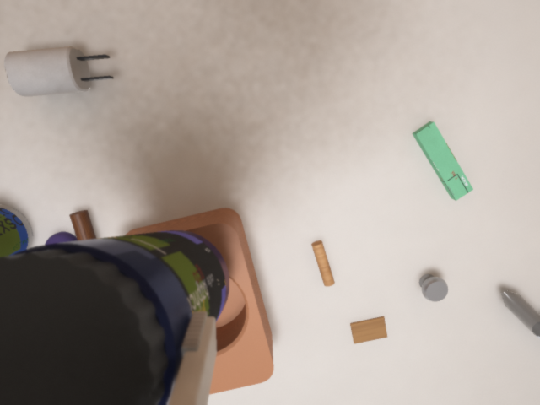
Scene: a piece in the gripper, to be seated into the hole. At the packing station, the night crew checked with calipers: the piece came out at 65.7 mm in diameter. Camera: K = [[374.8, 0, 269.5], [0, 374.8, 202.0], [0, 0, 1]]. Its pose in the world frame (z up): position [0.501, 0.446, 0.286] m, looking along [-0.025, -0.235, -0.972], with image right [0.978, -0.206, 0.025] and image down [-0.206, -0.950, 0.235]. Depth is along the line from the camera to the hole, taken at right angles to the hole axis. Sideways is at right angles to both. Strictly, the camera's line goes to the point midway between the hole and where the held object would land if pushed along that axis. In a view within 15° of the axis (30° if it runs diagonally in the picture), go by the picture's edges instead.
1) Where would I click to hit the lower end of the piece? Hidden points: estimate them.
(177, 283)

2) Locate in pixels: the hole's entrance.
(195, 313)

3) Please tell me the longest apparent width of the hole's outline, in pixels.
101 px

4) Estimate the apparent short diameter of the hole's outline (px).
90 px

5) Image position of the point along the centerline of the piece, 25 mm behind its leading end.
(165, 291)

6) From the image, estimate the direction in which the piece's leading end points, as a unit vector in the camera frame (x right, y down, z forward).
[0.02, 0.04, 1.00]

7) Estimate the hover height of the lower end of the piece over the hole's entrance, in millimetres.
15.4 mm

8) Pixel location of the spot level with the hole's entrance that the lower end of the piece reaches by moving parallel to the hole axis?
(182, 272)

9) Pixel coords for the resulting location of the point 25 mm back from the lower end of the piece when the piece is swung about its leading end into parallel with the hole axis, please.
(167, 303)

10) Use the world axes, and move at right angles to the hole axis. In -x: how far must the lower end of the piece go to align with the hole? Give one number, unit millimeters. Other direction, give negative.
-1.4

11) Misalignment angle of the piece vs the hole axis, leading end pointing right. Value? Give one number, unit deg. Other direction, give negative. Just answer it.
8

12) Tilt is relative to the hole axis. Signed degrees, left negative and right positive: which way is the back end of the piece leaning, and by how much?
-8°

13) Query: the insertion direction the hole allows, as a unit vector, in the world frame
[0.00, 0.00, -1.00]

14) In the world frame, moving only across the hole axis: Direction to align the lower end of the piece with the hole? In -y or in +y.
-y

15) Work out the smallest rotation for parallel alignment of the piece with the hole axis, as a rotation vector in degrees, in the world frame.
[16, -1, 0]

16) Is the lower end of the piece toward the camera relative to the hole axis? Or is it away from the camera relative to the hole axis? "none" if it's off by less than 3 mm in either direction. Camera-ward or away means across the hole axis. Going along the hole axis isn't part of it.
toward

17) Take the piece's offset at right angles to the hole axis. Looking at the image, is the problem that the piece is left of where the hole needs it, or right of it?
It's left of it.

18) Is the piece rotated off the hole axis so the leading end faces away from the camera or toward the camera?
away

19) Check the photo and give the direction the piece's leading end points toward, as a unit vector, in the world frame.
[-0.02, -0.28, -0.96]

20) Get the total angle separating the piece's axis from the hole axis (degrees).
16 degrees
